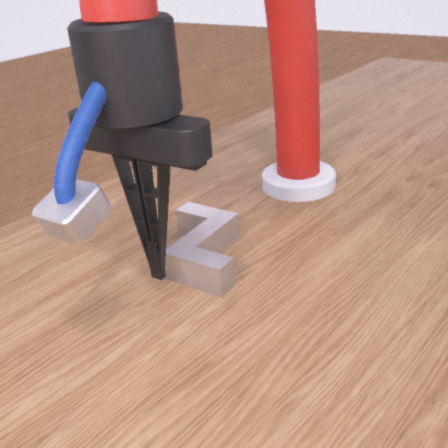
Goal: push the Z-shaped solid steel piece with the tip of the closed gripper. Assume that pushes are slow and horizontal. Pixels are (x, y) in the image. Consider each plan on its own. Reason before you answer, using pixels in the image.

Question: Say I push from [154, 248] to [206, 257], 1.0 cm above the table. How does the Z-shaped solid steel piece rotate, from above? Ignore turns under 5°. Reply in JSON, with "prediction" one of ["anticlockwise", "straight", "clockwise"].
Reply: Center of mass: [203, 244]
Looking along the push, its line passes 1.3 cm right of the center of mass.
Pushing on the right turns it counterclockwise.
Answer: {"prediction": "anticlockwise"}

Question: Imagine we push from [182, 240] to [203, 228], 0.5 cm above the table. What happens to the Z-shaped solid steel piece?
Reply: Center of mass: [203, 244]
Looking along the push, its line passes 3.7 cm left of the center of mass.
Pushing on the left turns it clockwise.
Answer: It slides, and turns clockwise by about 10° (seen from above).
